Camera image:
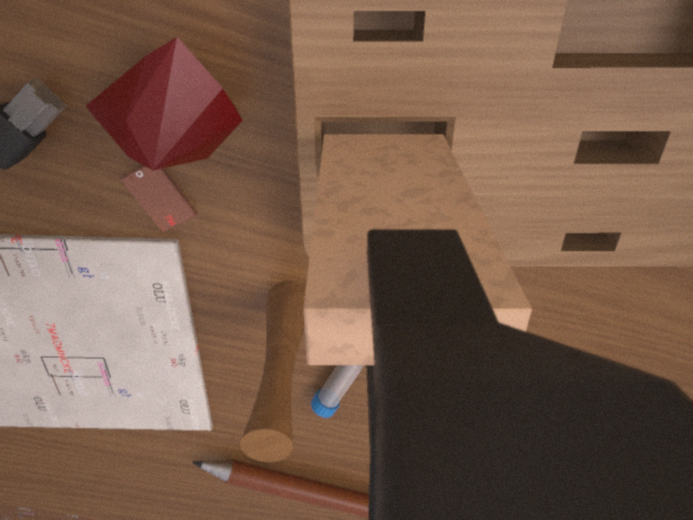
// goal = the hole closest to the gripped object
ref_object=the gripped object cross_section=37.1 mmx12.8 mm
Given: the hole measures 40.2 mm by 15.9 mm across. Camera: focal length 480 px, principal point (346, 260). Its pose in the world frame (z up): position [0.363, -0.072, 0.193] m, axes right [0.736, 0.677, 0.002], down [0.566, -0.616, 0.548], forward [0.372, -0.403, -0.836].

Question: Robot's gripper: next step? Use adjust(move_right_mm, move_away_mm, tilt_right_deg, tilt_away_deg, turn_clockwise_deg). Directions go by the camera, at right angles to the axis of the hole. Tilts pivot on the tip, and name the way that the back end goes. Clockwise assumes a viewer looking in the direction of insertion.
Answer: adjust(0.6, -0.9, 0, 0, 0)

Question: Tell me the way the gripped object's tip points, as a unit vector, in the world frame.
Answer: [0.00, 0.00, -1.00]

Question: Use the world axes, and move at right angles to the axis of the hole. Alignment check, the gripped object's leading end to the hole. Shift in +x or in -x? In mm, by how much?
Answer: 0 mm

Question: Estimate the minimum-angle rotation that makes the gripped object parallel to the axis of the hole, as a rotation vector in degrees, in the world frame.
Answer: [0, 0, 0]

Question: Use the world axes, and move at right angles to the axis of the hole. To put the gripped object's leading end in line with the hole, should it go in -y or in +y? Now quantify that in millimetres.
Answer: +y, 1 mm

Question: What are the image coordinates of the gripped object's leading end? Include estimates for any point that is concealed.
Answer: (382, 153)

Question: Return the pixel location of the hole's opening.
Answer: (383, 147)

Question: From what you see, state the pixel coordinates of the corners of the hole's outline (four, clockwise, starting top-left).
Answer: (320, 123), (448, 123), (443, 170), (322, 171)

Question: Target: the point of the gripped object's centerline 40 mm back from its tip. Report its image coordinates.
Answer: (392, 211)

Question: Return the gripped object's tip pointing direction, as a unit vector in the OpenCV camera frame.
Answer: [0.00, -0.55, 0.84]

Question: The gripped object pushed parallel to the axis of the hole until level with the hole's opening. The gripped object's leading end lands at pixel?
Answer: (382, 150)
